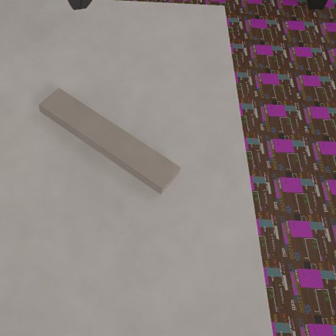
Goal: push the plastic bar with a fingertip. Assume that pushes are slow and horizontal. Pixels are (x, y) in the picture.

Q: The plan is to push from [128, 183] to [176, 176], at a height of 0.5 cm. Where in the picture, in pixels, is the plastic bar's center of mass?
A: [106, 138]

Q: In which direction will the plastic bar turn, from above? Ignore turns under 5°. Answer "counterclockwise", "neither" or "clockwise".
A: counterclockwise
